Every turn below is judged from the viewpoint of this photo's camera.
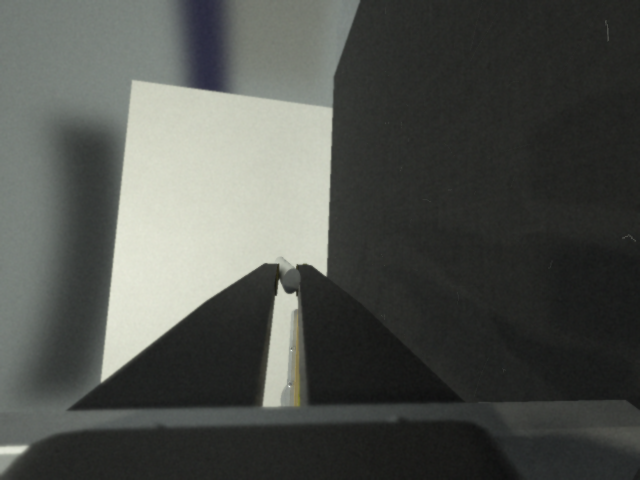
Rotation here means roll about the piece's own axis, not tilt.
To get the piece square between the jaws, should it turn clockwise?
no
